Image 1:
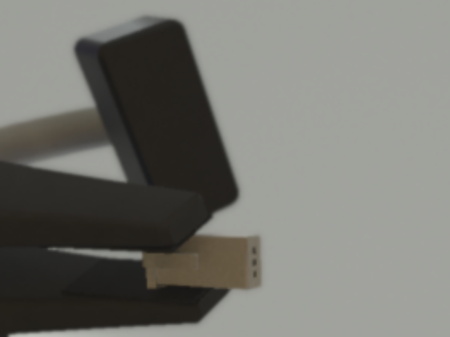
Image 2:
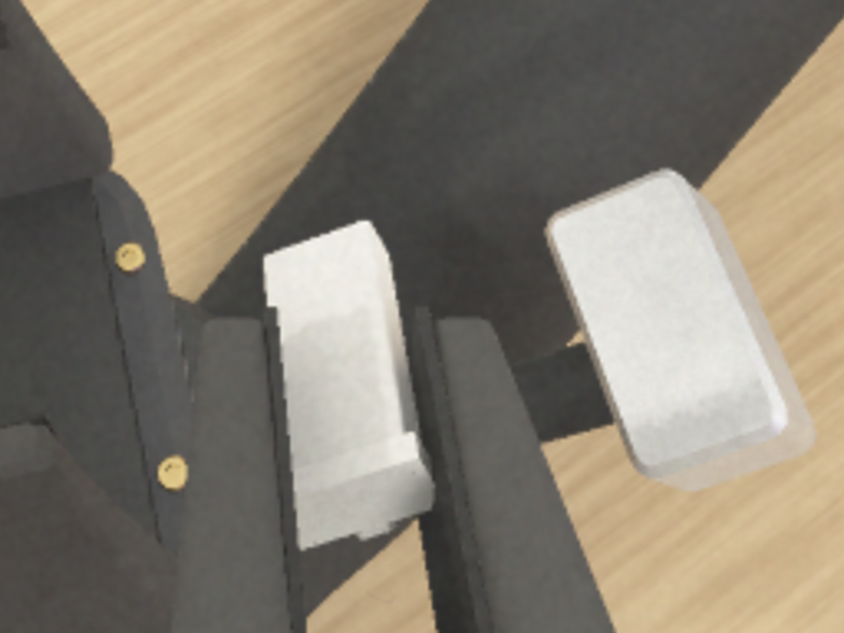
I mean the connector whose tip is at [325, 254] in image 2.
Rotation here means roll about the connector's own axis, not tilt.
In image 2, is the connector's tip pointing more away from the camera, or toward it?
away

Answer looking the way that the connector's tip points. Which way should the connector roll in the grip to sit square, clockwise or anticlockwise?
clockwise

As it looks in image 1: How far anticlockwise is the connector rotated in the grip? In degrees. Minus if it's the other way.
-26
